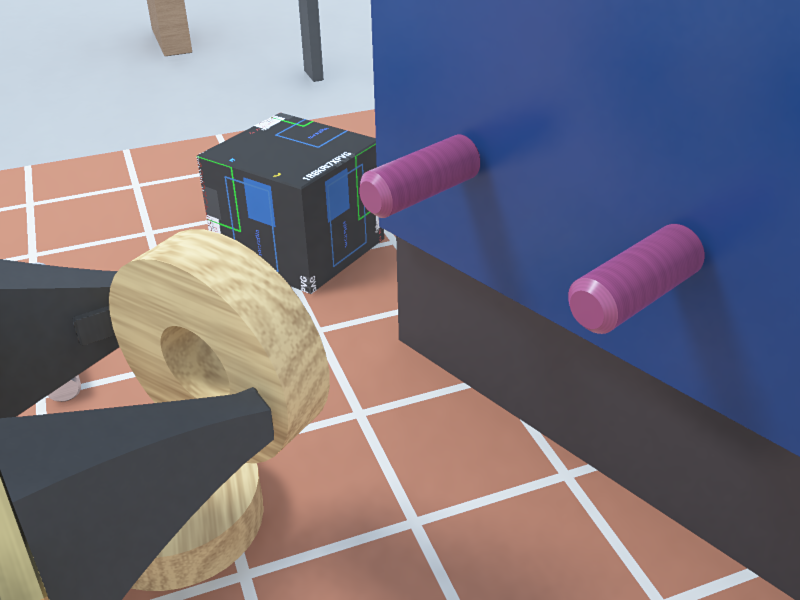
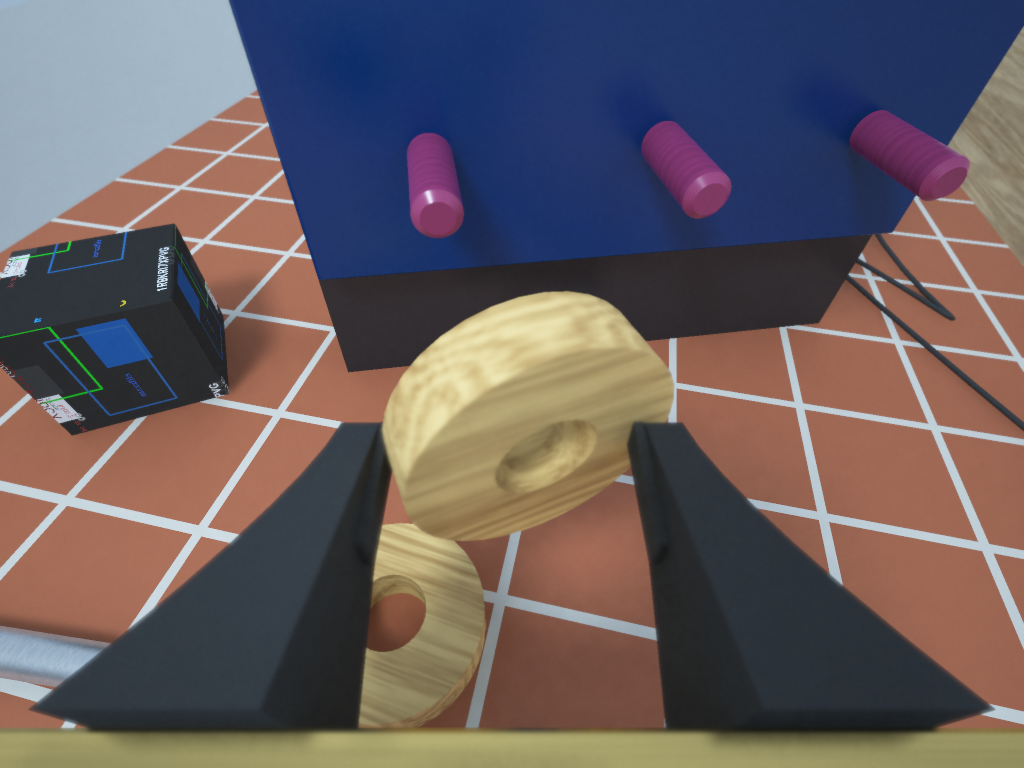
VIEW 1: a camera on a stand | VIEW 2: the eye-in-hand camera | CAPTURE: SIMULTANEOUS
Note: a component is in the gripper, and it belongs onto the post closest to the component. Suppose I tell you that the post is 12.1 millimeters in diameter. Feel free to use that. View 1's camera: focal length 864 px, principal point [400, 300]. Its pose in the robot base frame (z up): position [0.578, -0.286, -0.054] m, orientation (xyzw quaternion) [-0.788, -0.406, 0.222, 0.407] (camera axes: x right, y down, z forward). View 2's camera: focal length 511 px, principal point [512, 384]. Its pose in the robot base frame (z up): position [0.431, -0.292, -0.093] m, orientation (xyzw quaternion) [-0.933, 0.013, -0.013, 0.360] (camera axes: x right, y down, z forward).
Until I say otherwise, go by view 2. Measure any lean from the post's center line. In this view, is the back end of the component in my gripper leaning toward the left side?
No
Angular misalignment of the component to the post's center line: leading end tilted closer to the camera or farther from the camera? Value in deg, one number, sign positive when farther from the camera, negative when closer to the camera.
-2
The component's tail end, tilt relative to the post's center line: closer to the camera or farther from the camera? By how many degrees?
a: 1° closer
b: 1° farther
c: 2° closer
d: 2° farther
d
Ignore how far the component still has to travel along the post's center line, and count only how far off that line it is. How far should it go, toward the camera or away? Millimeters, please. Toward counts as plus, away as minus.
+12.4 mm
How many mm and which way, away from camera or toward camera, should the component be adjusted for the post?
12.4 mm toward the camera.
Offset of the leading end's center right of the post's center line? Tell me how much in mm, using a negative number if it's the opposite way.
9.1
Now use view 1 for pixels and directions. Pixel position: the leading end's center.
[239, 332]
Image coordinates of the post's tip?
[370, 197]
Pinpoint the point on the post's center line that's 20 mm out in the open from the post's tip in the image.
[305, 225]
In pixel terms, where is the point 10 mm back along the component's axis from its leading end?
[206, 357]
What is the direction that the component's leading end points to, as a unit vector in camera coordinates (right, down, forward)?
[0.56, -0.49, 0.67]
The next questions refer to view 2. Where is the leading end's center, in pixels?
[515, 401]
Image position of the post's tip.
[438, 218]
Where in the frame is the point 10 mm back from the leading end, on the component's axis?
[538, 442]
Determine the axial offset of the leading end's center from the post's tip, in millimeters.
46.6 mm
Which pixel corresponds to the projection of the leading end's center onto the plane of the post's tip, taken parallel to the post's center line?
[484, 258]
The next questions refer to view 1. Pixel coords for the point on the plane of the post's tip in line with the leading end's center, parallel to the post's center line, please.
[399, 252]
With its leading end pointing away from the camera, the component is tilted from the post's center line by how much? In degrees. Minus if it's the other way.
11
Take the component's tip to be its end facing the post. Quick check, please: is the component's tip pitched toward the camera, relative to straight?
No
